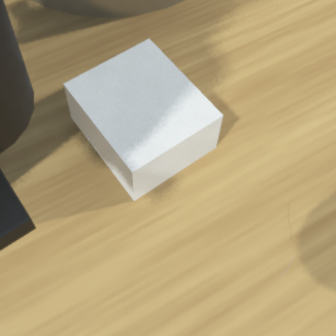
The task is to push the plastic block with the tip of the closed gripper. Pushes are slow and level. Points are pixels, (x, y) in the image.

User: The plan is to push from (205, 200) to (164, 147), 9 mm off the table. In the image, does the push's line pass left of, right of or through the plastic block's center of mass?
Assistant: Through it

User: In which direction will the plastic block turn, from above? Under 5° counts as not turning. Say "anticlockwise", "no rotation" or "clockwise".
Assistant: no rotation
